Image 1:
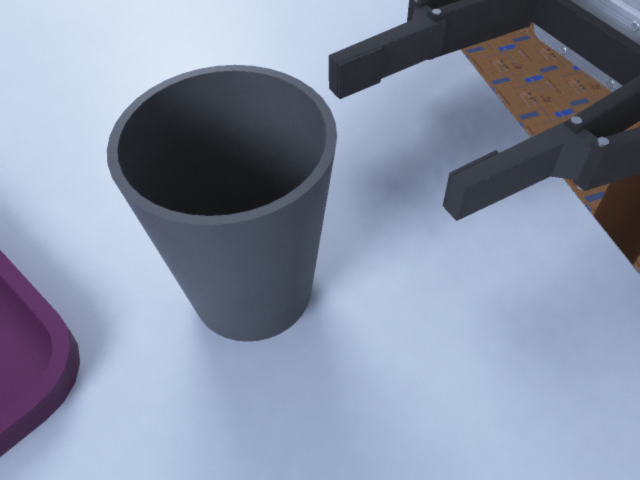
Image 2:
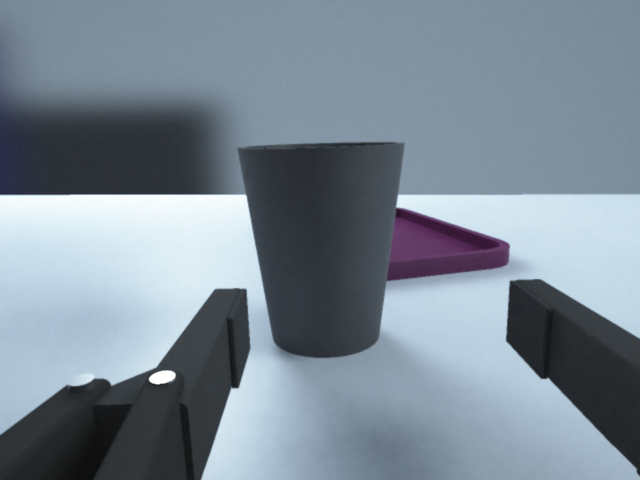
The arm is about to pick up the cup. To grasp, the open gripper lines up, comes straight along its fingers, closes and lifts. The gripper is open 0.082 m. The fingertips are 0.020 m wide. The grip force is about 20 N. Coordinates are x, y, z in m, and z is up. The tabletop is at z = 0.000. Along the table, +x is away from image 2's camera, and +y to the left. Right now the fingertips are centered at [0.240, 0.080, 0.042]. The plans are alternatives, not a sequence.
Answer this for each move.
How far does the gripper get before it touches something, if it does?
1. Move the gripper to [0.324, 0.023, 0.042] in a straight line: About 0.060 m
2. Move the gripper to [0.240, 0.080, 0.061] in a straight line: All the way
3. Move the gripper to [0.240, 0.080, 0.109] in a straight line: All the way
